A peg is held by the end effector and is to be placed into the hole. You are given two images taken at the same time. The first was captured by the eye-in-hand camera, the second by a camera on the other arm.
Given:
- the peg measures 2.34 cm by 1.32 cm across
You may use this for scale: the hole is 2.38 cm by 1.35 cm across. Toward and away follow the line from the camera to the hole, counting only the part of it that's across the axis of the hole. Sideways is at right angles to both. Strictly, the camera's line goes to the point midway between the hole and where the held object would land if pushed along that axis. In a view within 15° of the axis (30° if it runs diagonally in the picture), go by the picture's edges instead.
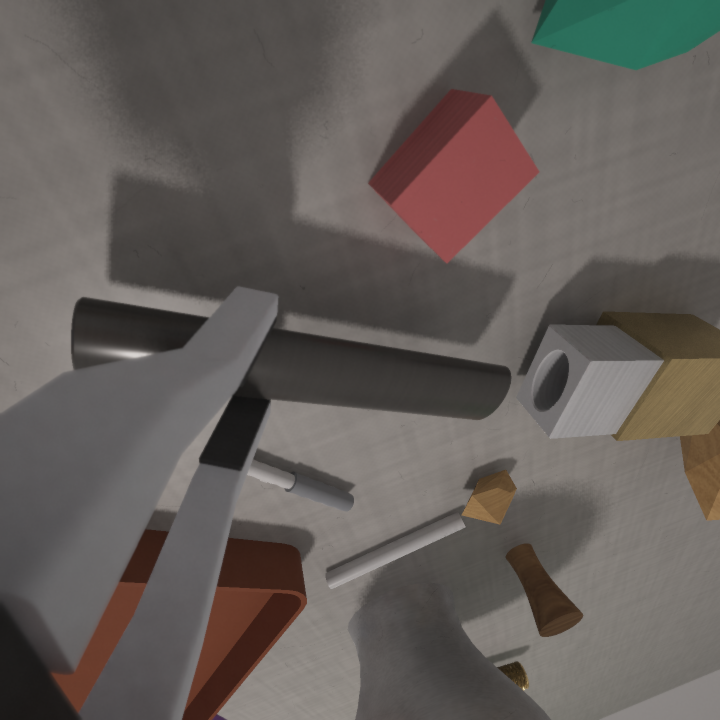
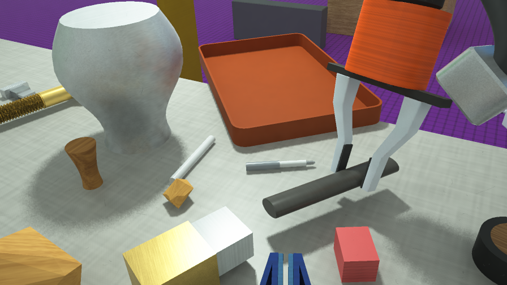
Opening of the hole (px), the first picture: [548, 381]
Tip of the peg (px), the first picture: [489, 393]
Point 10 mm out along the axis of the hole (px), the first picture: [524, 382]
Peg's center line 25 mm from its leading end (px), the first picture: [422, 385]
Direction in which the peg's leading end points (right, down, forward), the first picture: [0.92, 0.13, 0.38]
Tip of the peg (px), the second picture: [268, 208]
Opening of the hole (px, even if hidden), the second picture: [239, 230]
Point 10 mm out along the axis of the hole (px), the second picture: [251, 223]
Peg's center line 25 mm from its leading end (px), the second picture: [298, 197]
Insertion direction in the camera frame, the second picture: [-0.81, 0.35, -0.48]
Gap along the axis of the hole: 26.3 mm
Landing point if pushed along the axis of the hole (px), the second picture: [239, 224]
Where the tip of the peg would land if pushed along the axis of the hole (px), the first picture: [557, 391]

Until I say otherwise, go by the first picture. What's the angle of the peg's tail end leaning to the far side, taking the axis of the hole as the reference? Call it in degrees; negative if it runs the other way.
-6

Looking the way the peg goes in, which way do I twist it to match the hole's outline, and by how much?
Counterclockwise, 14°

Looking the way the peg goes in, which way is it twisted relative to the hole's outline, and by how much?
Clockwise, 14°

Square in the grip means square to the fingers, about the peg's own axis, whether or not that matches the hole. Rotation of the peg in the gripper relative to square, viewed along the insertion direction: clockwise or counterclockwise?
Clockwise

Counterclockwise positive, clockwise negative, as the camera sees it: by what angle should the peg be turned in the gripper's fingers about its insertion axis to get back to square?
11°

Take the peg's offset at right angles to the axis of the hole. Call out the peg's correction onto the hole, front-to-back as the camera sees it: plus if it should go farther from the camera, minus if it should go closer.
+3.6 mm

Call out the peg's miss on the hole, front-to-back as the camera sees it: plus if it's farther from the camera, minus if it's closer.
-3.6 mm

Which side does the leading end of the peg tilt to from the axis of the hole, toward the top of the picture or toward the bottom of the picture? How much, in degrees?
8° down

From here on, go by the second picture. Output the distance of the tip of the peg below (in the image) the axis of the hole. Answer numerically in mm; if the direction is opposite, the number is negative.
-3.5

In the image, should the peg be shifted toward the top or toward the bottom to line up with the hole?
Toward the bottom
